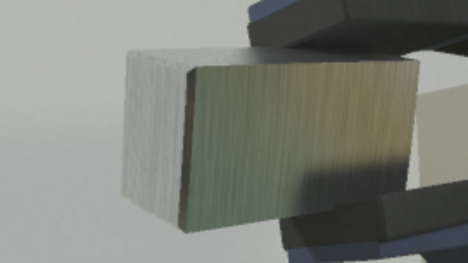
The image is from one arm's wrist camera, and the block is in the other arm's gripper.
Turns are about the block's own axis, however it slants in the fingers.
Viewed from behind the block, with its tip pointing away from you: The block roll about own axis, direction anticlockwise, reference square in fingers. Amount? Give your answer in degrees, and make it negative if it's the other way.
22
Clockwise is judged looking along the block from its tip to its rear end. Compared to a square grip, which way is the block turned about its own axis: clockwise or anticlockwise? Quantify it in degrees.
22° clockwise
